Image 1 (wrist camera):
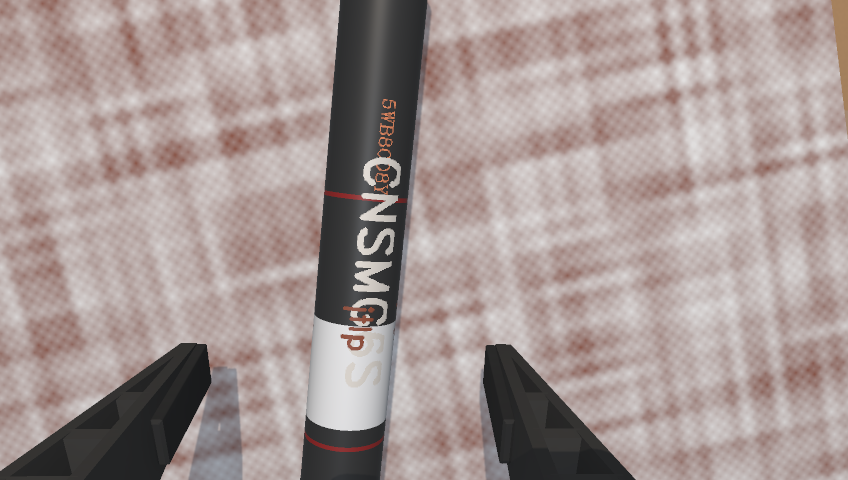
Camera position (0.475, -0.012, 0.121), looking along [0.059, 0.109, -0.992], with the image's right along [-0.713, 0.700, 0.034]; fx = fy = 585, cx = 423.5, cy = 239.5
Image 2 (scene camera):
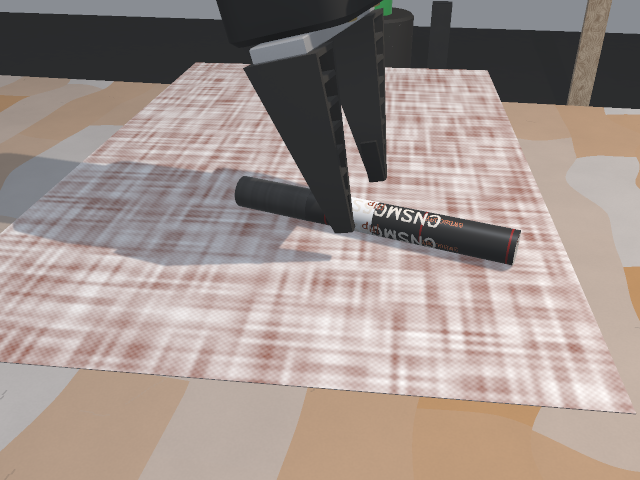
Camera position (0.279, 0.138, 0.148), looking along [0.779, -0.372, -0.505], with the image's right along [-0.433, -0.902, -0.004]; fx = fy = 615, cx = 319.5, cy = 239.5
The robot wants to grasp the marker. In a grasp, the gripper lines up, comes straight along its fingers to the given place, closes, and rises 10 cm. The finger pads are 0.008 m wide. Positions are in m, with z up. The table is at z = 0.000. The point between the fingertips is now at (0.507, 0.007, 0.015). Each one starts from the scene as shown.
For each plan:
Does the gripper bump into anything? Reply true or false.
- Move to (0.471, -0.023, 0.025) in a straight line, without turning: false
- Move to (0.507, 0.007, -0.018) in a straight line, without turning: true
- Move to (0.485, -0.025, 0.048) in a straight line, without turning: false
